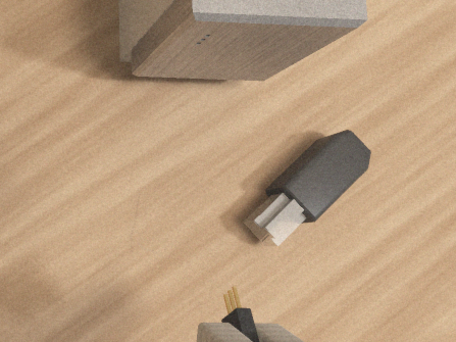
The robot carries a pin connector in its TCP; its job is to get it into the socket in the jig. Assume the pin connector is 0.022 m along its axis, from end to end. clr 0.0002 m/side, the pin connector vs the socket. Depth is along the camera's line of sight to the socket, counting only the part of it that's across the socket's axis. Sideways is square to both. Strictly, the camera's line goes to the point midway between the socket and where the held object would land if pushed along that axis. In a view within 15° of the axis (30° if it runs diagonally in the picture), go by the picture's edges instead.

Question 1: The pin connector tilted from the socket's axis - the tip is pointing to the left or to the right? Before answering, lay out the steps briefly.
Tip at [229, 290]
10 mm back along its center line: [239, 328]
If it were straight, that would be at [231, 330]
The difference has a component of 7.7 px to the right
At about 4.46 px/mm, that's 7.7 / 4.46 = 1.7 mm
Its back end leans asin(1.7 / 10) = 10° that way, so its tip points to the left
Final answer: Left
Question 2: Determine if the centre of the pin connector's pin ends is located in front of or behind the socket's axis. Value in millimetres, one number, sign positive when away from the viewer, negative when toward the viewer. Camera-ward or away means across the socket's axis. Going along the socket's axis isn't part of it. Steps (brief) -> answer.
Tip at [229, 290], socket at [203, 39]
Gap along the axis ≈ 70.6 mm
Pushed straight in, it lands at [217, 30]
Its miss has a component of 7.2 px toward the viewer
Scale that way ≈ 1.43 px/mm
Offset = 7.2 / 1.43 = 5.0 mm
Final answer: -5.0
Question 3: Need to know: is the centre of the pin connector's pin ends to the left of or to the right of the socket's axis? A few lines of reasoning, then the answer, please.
Tip at [229, 290], socket at [203, 39]
Gap along the axis ≈ 70.6 mm
Pushed straight in, it lands at [217, 30]
Its miss has a component of 14.7 px to the right
Scale that way ≈ 3.96 px/mm
Offset = 14.7 / 3.96 = 3.7 mm
Final answer: Right
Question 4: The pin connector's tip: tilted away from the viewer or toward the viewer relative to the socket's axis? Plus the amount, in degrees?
23 deg away
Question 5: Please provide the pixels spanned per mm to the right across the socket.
3.9
